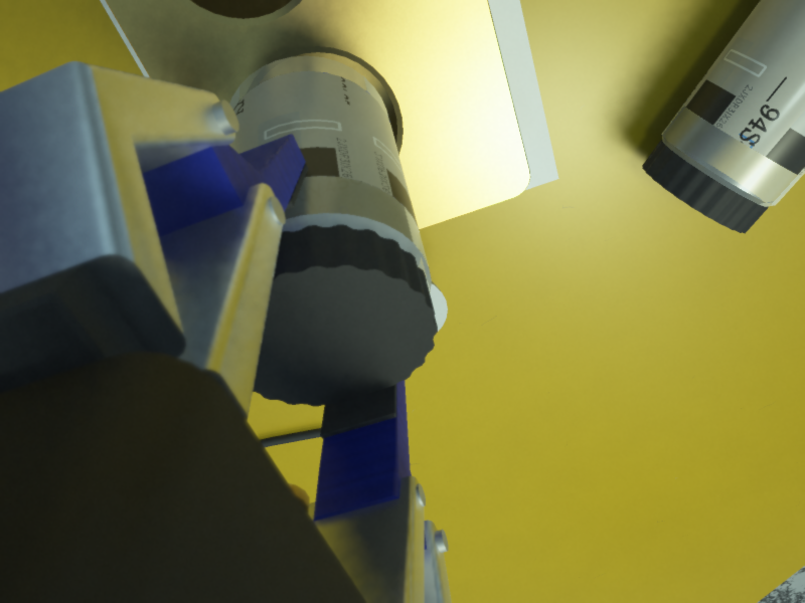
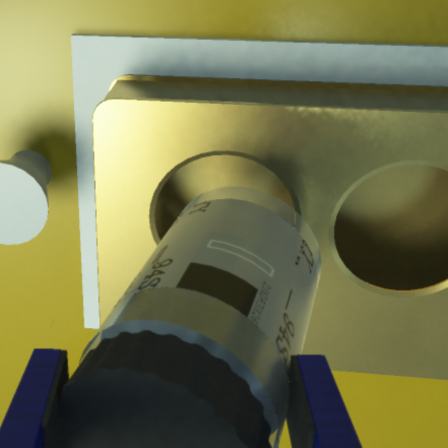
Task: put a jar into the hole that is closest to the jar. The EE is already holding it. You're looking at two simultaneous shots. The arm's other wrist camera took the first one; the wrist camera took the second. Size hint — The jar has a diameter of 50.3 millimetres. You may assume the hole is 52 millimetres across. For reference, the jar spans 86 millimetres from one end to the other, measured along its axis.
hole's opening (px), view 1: (323, 132)
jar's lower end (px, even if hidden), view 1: (309, 131)
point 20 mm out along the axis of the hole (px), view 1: (319, 152)
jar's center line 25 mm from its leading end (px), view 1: (313, 179)
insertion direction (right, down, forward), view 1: [-0.05, -0.56, 0.83]
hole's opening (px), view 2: (224, 220)
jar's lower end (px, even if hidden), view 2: (245, 251)
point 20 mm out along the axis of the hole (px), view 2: (223, 249)
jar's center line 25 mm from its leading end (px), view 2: (225, 294)
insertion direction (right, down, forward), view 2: [0.11, -0.36, 0.92]
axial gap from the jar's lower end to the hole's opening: 21 mm
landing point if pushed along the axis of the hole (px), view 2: (244, 221)
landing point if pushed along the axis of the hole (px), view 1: (313, 111)
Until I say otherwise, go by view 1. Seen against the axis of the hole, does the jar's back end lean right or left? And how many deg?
10° right
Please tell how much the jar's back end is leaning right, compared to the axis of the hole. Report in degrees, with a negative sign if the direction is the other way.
+10
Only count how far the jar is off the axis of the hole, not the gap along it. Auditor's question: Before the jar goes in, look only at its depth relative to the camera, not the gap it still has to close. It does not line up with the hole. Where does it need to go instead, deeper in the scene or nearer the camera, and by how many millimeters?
Deeper in the scene, 6 mm
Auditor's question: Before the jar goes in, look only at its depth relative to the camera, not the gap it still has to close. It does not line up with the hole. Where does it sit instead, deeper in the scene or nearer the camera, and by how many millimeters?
Nearer the camera, 6 mm
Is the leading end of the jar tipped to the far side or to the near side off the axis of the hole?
near side
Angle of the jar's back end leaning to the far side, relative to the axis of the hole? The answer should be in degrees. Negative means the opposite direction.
+11
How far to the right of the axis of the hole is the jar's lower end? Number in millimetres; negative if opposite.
-4
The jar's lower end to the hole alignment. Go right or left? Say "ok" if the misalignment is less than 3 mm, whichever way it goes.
right
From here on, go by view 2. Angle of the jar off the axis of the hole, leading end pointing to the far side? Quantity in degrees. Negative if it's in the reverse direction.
-1
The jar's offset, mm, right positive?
8 mm
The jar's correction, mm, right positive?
-8 mm
